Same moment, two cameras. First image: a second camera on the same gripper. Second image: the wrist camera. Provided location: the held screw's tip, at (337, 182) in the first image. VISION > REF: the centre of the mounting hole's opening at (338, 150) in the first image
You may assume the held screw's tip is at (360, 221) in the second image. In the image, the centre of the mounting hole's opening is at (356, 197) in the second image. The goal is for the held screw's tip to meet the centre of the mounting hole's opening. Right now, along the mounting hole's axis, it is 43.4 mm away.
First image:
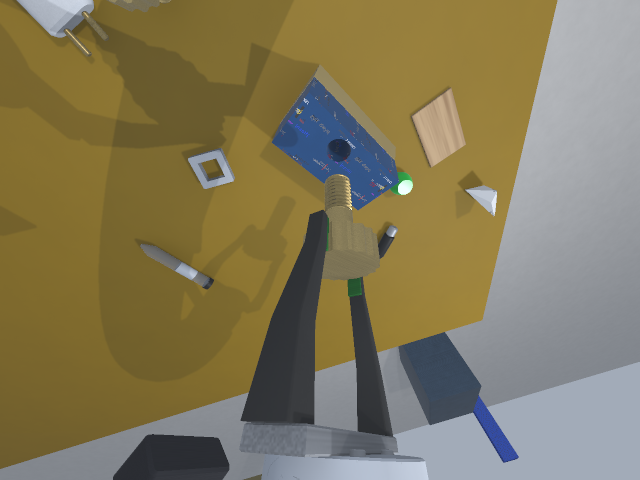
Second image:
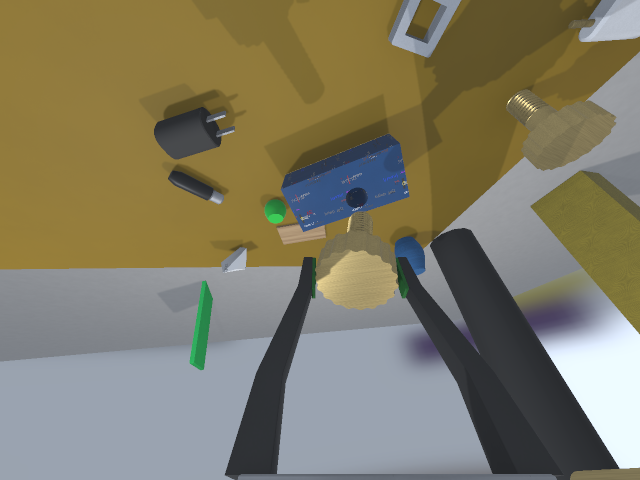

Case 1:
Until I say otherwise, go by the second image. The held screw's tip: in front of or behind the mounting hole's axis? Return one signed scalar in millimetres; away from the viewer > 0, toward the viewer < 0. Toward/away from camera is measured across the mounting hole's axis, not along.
-1
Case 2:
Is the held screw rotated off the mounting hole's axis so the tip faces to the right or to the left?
right
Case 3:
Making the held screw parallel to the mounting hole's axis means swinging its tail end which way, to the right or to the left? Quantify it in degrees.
10° right
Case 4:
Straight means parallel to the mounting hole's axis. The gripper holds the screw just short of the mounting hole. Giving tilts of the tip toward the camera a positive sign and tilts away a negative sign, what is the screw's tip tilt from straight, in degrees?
-4°
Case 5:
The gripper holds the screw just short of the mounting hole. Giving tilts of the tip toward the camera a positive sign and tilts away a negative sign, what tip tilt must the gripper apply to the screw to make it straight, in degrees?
+4°
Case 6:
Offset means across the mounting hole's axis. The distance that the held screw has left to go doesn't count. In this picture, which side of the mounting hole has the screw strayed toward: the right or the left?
It has strayed toward the left.
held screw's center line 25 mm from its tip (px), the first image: (338, 208)
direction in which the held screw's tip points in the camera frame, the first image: [0.01, -0.87, 0.50]
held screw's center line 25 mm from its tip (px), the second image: (359, 238)
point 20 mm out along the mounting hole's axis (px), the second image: (359, 207)
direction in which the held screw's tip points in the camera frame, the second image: [0.19, -0.57, 0.80]
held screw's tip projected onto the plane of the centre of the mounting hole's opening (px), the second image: (354, 197)
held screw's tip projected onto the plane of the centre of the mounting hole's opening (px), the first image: (339, 153)
